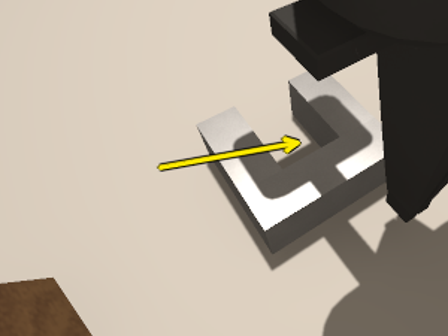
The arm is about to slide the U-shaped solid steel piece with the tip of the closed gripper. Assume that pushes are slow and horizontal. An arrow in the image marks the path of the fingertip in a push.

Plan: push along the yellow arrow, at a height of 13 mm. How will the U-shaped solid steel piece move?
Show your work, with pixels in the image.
The push goes from [160, 167] to [297, 142].
In the image, it goes mostly right.
The center of mass is at [303, 157].
The push's line passes above the center of mass.
Pushing right, above the center of mass, turns it clockwise.
Answer: It slides, and turns clockwise by about 15° (seen from above).
